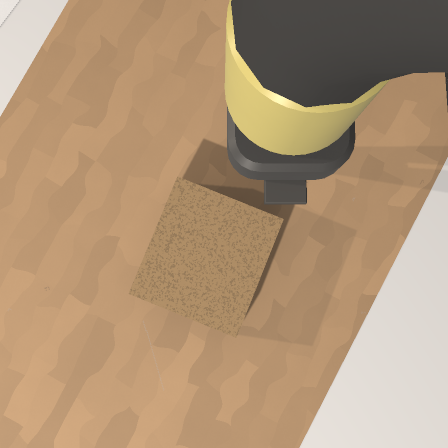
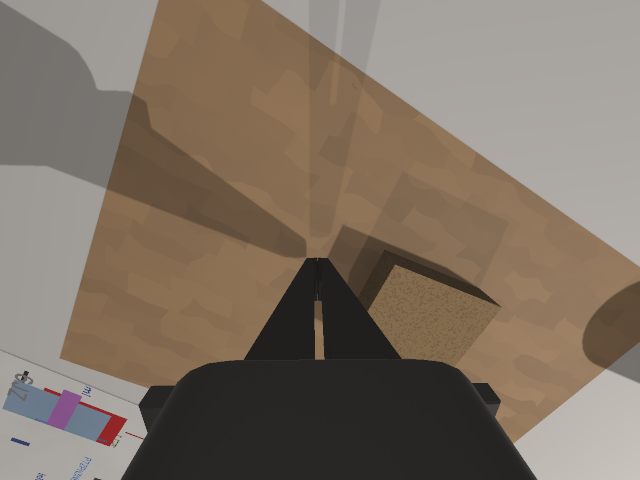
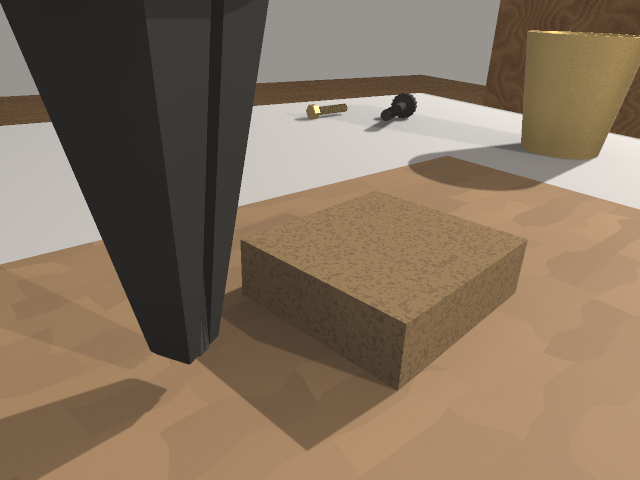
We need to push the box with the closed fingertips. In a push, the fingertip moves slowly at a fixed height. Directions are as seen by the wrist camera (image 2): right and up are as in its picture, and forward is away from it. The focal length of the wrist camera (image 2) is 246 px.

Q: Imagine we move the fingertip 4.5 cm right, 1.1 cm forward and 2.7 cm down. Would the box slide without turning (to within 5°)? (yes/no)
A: yes

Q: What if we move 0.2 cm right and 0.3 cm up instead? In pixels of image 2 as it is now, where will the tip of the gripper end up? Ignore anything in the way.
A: [319, 262]

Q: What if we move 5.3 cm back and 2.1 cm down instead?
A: [315, 331]
